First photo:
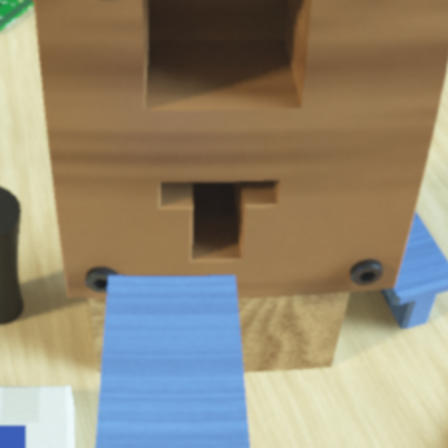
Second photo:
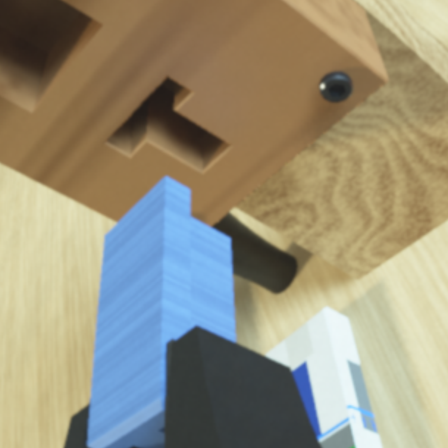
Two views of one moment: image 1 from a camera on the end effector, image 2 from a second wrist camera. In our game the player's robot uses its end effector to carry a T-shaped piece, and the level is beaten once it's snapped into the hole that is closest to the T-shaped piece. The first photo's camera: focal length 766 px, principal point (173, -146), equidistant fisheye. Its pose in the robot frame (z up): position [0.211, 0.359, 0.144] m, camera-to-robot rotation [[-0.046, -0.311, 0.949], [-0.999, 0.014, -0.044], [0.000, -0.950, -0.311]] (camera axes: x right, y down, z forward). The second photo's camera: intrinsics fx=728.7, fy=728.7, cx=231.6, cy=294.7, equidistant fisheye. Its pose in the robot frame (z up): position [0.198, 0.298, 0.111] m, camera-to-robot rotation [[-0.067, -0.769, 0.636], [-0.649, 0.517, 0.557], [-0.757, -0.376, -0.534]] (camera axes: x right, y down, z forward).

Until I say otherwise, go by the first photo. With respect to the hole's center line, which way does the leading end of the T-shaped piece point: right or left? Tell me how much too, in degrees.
0°

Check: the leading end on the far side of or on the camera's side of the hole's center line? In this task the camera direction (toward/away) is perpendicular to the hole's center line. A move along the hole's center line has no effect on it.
Far side

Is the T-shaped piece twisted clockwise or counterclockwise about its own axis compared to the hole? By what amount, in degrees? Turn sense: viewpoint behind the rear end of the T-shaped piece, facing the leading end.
0°
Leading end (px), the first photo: (171, 307)
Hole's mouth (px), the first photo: (218, 223)
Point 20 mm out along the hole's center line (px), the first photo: (226, 343)
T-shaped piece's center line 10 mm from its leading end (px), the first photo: (172, 371)
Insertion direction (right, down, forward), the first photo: [0.00, -0.31, 0.95]
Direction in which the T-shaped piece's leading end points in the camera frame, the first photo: [0.00, -0.31, 0.95]
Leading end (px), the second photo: (176, 224)
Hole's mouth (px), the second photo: (177, 135)
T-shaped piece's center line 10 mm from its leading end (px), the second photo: (175, 277)
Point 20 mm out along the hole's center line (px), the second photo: (174, 235)
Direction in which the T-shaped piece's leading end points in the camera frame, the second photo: [-0.04, -0.79, 0.61]
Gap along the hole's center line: 10.8 mm
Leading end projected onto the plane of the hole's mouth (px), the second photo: (177, 173)
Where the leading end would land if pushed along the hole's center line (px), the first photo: (172, 247)
